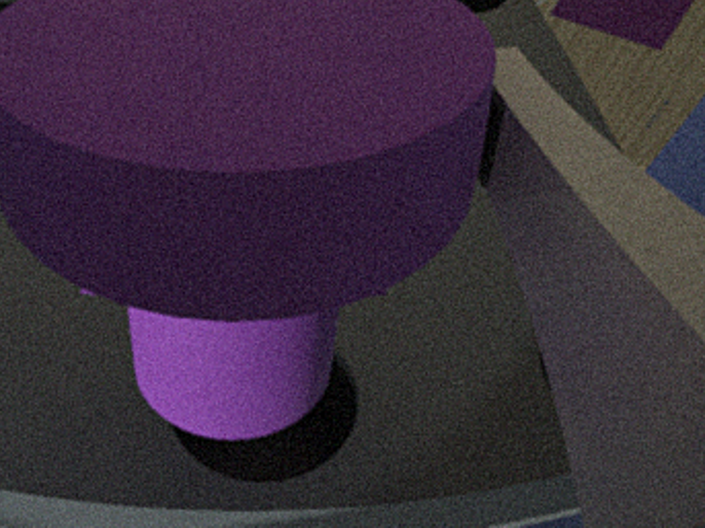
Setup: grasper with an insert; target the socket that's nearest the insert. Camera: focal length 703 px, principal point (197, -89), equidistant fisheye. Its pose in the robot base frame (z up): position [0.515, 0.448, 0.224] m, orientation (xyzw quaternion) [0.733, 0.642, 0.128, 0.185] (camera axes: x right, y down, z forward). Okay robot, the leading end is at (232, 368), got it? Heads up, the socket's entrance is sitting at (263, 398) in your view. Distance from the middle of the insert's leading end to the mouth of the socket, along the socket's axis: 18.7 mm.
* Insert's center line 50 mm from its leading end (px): (235, 87)
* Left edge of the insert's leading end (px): (141, 363)
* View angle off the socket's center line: 25 deg
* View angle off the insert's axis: 40 deg
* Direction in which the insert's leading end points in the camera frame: [0.02, 0.97, 0.22]
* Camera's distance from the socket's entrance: 13.3 cm
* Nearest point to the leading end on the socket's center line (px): (267, 350)
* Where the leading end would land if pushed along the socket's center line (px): (232, 413)

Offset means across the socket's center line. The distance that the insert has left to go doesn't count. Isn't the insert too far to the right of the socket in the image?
No

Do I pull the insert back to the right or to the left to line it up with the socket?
right

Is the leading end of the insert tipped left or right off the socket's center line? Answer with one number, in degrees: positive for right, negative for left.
0

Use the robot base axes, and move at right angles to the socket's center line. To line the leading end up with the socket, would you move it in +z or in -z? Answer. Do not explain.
-z

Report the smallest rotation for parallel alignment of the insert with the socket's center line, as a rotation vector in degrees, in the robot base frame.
[1, 13, 0]

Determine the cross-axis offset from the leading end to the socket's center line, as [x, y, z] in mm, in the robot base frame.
[0.6, 5.3, -3.2]

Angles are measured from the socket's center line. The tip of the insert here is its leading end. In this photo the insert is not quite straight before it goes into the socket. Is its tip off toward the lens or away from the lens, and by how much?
Toward the lens, 13°

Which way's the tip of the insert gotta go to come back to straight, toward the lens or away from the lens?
Away

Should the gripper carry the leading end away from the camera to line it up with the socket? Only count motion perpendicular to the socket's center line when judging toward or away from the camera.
Yes

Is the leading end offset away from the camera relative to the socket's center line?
No

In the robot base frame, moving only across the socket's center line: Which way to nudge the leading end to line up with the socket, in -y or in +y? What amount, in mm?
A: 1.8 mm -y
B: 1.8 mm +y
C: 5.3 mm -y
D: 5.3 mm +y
D
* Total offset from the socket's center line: 6.2 mm
